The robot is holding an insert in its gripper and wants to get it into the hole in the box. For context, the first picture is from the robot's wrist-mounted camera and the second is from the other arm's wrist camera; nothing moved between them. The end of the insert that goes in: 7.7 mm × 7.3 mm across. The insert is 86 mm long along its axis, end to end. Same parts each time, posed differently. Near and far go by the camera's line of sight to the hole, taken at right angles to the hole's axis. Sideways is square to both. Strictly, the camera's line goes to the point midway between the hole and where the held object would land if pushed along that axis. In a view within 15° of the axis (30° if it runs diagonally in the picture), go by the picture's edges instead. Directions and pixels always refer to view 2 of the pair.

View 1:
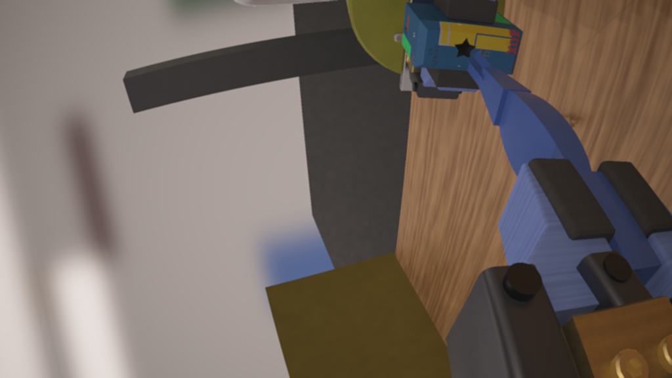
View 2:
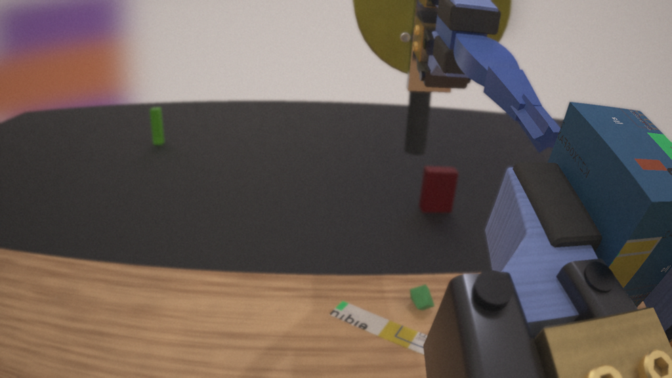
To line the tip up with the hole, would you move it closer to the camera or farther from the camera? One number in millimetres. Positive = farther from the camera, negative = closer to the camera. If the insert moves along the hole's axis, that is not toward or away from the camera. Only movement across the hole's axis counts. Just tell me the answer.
0.0
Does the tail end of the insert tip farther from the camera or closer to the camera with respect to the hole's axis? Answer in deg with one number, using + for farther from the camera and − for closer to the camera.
0

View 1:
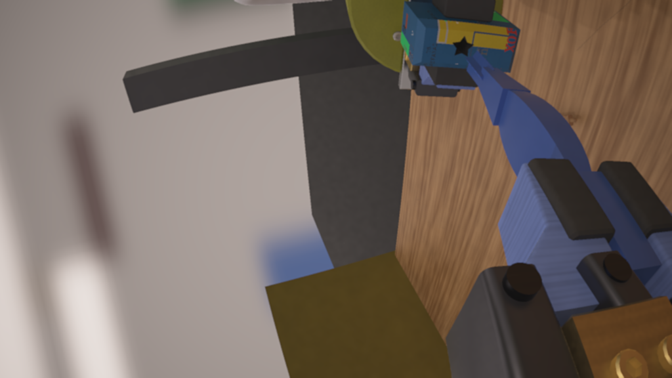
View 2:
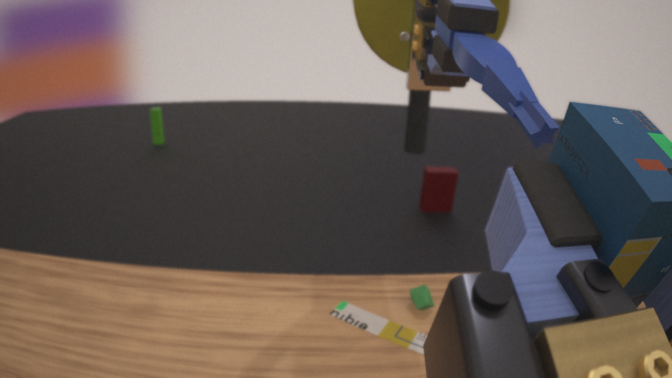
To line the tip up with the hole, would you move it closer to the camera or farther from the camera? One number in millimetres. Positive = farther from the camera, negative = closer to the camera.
0.0
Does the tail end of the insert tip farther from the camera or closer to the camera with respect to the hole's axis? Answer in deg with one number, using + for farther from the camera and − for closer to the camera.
0

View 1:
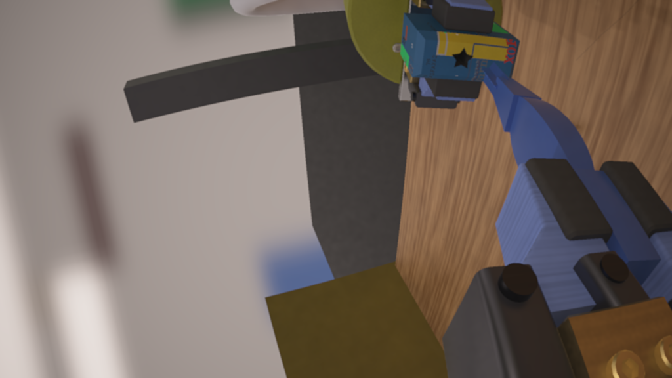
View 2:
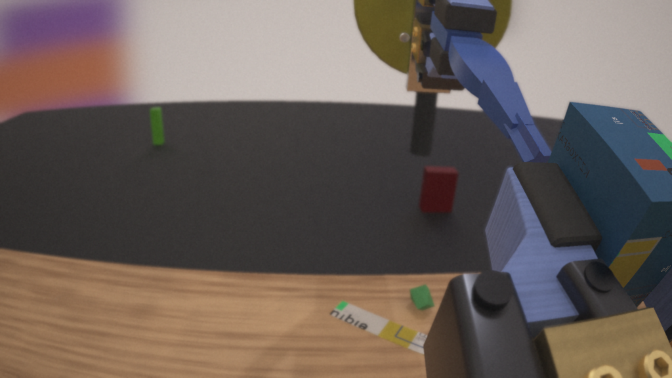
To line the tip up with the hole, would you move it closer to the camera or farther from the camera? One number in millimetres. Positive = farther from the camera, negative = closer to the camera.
-4.4
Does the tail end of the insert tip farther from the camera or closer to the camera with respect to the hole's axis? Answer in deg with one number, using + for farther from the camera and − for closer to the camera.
-4

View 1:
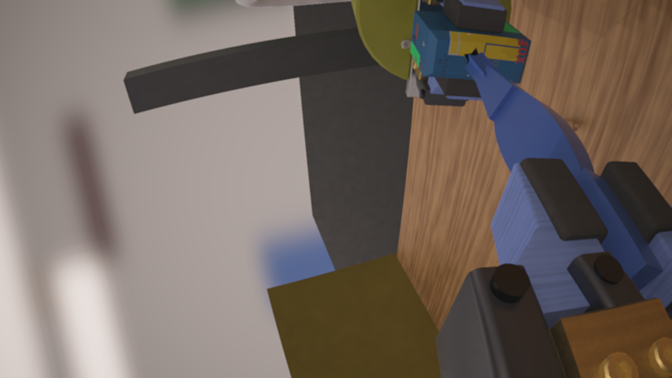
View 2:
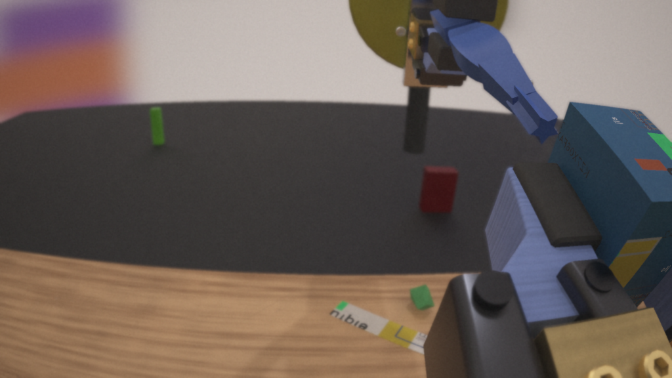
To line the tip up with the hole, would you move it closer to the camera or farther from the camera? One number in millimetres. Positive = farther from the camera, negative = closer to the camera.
4.3
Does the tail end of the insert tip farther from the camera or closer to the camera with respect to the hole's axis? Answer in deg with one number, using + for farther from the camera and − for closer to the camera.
0

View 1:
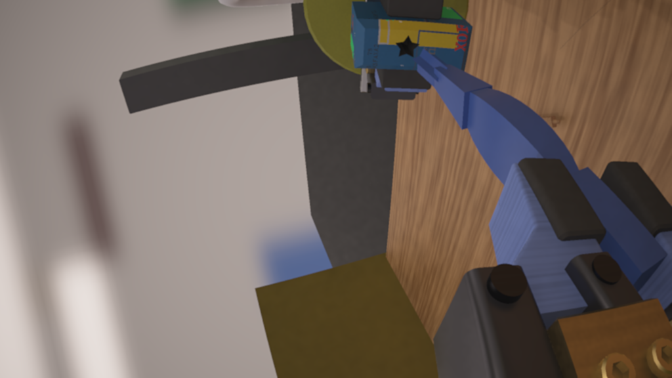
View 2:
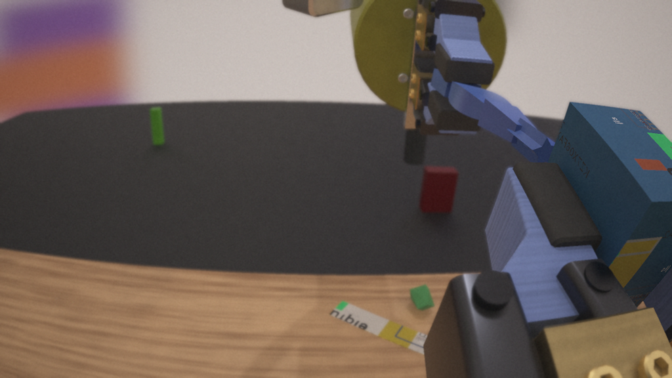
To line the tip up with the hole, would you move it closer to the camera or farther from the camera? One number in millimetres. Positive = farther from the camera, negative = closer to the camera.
-2.1
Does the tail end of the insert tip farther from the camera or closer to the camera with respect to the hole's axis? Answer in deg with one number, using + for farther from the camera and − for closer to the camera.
10

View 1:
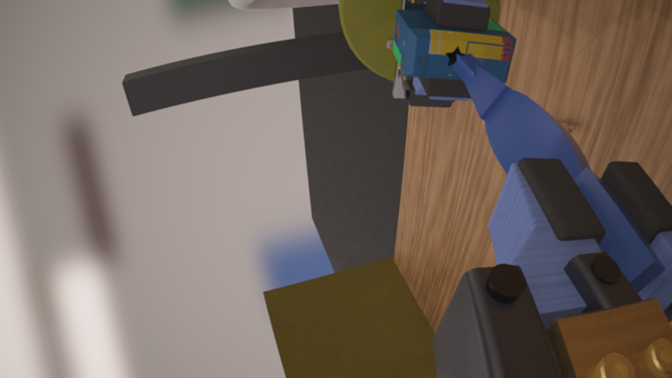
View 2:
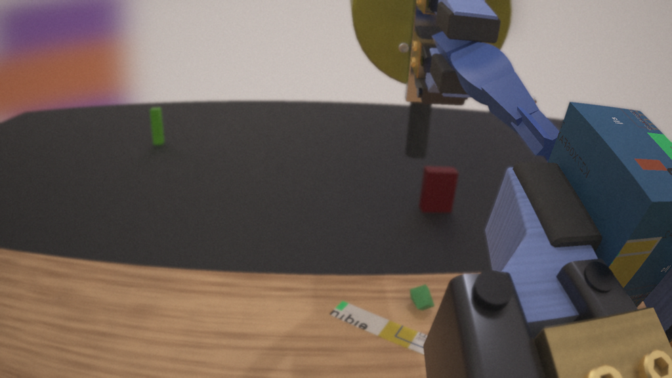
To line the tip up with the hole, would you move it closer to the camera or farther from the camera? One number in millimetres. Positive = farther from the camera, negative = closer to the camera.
1.2
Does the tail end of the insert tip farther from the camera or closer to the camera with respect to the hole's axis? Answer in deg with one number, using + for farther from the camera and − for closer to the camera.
2
